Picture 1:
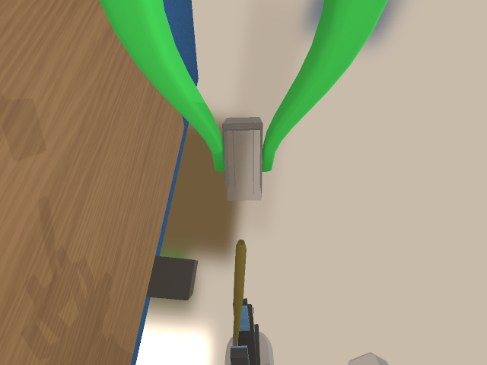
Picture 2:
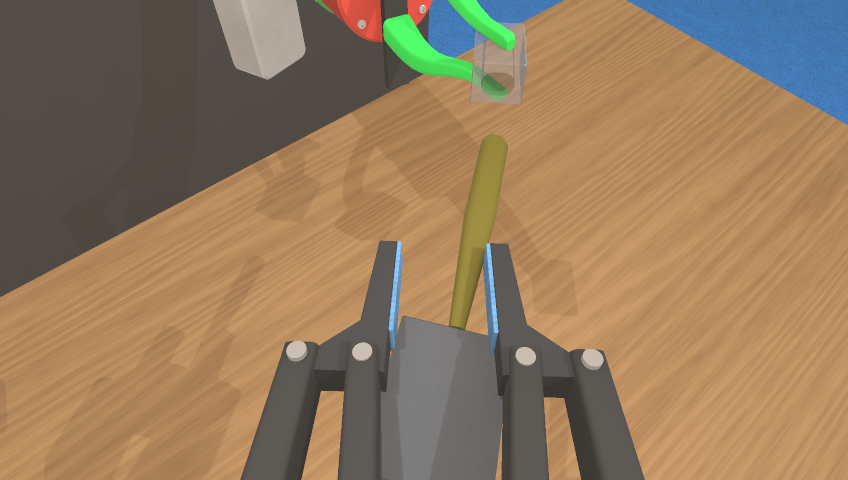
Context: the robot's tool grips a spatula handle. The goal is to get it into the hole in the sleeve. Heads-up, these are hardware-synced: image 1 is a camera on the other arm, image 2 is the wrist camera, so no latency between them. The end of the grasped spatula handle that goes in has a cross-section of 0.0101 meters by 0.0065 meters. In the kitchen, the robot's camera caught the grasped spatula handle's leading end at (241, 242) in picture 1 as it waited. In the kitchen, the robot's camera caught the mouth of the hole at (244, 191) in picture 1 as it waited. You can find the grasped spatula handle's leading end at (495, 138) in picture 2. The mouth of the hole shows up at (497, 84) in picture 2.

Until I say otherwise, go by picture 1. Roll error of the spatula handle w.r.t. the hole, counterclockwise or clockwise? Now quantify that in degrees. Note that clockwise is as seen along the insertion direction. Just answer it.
Clockwise, 5 deg
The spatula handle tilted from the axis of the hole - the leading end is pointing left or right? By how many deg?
Right, 4 deg
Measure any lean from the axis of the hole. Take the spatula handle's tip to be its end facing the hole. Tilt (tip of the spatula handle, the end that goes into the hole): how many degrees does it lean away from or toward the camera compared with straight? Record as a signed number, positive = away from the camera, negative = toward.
6°
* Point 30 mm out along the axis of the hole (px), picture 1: (245, 235)
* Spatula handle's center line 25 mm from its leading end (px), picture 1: (239, 275)
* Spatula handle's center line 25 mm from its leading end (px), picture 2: (486, 186)
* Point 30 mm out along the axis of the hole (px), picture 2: (496, 125)
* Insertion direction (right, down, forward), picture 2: [0.12, -0.74, 0.66]
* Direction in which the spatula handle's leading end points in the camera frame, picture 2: [0.22, -0.77, 0.60]
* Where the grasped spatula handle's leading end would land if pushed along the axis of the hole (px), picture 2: (497, 89)
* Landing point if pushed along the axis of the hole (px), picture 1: (239, 191)
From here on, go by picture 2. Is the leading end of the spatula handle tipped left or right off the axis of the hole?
Right
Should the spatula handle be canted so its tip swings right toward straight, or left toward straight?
Left
